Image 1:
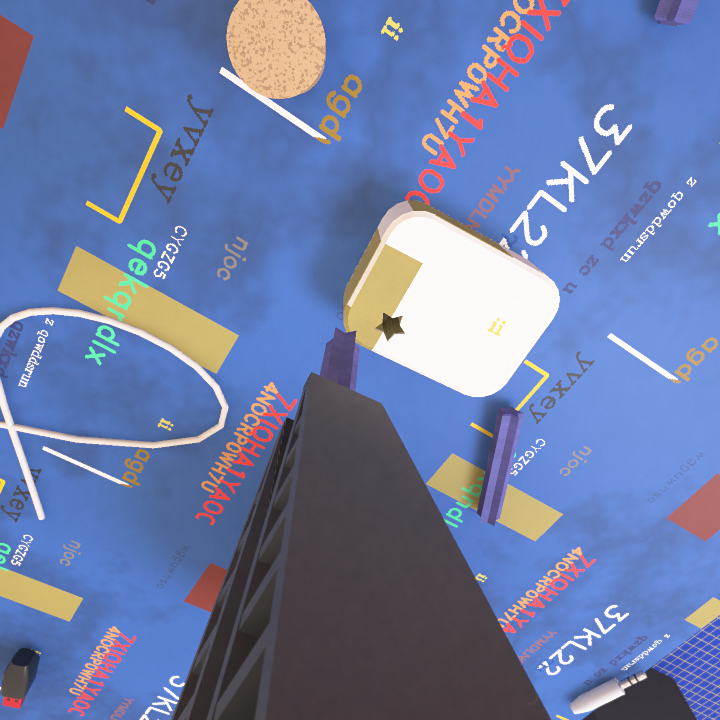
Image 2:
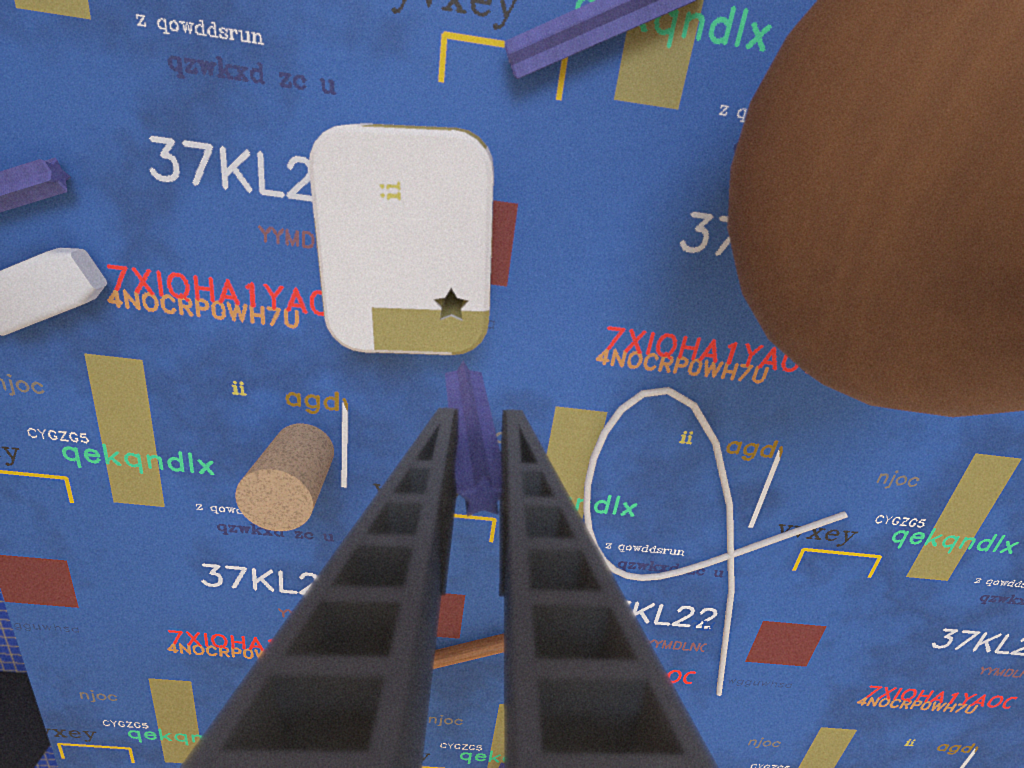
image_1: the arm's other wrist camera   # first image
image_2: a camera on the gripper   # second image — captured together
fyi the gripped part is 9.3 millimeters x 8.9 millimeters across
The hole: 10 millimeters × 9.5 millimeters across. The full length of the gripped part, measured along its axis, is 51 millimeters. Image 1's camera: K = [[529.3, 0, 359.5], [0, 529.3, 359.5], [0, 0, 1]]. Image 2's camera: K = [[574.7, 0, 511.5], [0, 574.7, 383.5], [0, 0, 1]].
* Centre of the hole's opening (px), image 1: (390, 326)
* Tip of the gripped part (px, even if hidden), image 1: (343, 340)
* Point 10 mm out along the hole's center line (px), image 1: (393, 339)
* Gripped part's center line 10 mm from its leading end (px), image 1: (341, 359)
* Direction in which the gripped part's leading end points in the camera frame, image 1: [0.05, -0.53, 0.85]
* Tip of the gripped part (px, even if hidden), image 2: (463, 377)
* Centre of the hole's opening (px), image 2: (451, 305)
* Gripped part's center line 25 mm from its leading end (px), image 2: (471, 426)
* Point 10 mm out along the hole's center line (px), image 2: (448, 317)
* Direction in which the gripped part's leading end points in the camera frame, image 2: [-0.15, -0.44, 0.89]
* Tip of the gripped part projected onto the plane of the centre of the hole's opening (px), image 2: (466, 352)
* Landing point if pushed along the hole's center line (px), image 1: (344, 319)
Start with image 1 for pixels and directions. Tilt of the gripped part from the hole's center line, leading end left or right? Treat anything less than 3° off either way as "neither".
Right
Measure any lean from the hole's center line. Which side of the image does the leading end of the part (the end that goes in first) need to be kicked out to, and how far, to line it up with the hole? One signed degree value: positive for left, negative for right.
4°
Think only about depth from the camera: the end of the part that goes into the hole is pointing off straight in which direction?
Toward the camera
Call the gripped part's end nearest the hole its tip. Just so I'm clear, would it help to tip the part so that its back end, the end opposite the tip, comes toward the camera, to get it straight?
Yes
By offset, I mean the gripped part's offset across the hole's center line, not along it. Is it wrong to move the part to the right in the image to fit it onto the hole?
No
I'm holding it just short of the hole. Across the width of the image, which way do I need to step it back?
To the right.
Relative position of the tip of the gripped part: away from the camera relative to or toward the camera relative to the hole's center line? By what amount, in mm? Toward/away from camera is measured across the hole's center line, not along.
3.8 mm toward
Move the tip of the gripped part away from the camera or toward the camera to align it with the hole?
Away
